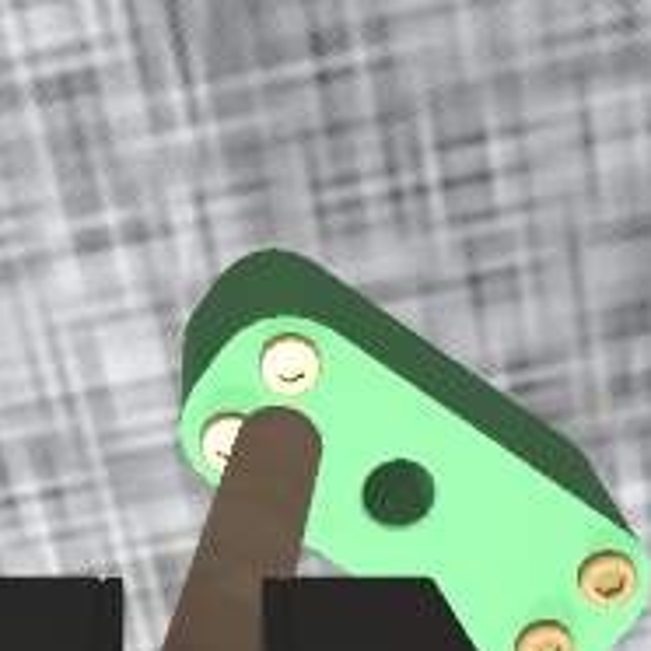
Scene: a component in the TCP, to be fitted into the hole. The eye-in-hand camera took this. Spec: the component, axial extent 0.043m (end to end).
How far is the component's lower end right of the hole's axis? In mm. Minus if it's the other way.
-8.5
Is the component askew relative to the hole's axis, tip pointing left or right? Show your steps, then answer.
Tip at (280,440)
20 mm back along its center line: (241,576)
If it were straight, that would be at (297,561)
The difference has a component of 58.0 px left
At about 15.92 px/mm, that's 58.0 / 15.92 = 3.6 mm
Its tail end leans asin(3.6 / 20) = 10° that way, so its tip points right
Answer: right
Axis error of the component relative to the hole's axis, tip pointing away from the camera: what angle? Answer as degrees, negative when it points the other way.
-1
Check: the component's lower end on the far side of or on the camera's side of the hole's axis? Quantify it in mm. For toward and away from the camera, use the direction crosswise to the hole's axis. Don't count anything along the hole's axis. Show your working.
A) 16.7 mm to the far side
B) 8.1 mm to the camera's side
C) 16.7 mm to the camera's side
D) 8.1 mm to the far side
Tip at (280,440), hole at (399,494)
Gap along the axis ≈ 21.2 mm
Pushed straight in, it lands at (267,349)
Its miss has a component of 172.3 px towards the camera
Scale that way ≈ 10.33 px/mm
Offset = 172.3 / 10.33 = 16.7 mm
Answer: C
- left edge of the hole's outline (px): (363,503)
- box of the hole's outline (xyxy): [362, 460, 436, 528]
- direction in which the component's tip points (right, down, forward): [0.17, -0.45, 0.88]
